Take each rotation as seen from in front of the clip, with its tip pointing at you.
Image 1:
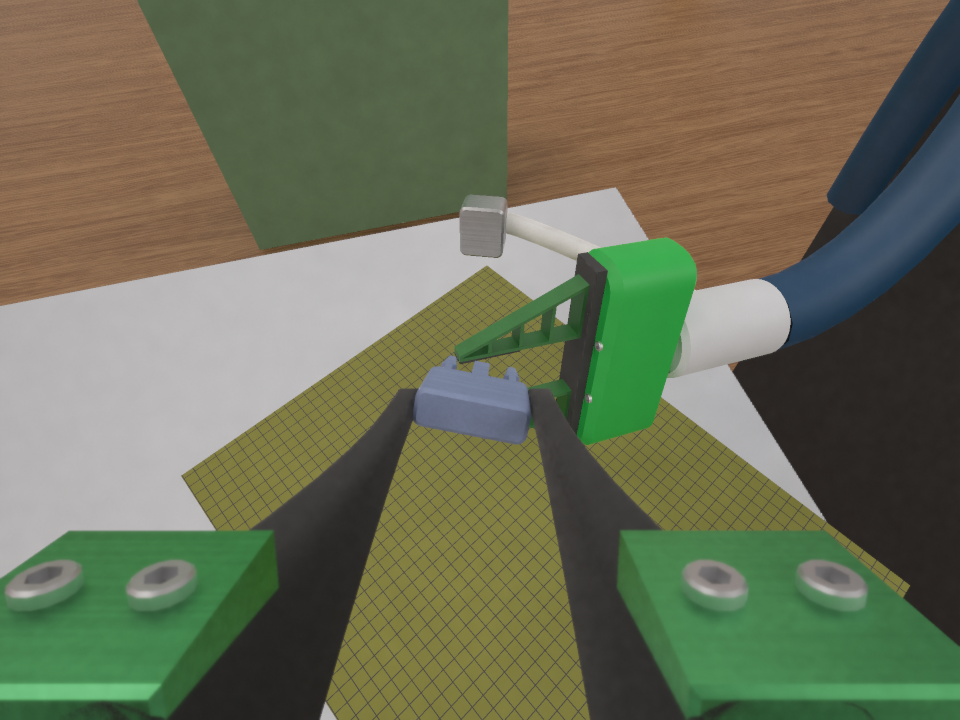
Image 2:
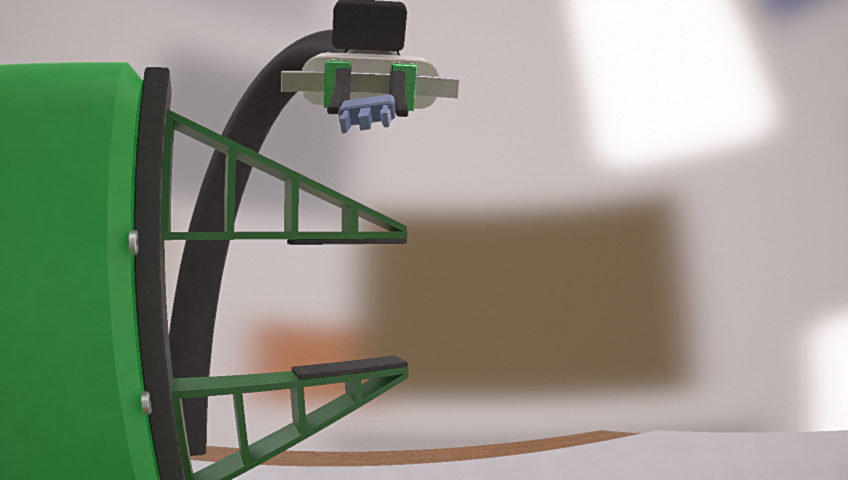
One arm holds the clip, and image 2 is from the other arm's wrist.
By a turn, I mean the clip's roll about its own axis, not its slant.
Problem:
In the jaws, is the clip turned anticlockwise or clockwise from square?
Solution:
anticlockwise
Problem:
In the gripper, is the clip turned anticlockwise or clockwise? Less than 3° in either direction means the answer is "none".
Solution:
anticlockwise
